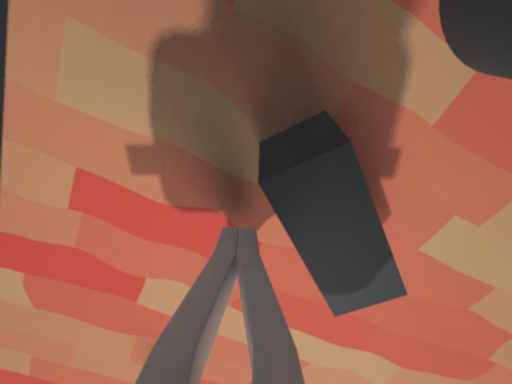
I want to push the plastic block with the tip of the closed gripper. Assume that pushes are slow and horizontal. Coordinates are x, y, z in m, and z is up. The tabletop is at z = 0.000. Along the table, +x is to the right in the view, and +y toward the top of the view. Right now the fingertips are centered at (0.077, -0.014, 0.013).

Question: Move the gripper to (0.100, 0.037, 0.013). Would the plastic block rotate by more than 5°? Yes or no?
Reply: Yes

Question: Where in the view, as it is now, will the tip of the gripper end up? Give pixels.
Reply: (291, 141)

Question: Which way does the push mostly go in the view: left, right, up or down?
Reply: up

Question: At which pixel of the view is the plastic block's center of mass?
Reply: (330, 215)

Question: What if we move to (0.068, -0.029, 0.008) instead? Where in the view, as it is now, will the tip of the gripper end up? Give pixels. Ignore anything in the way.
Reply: (224, 255)
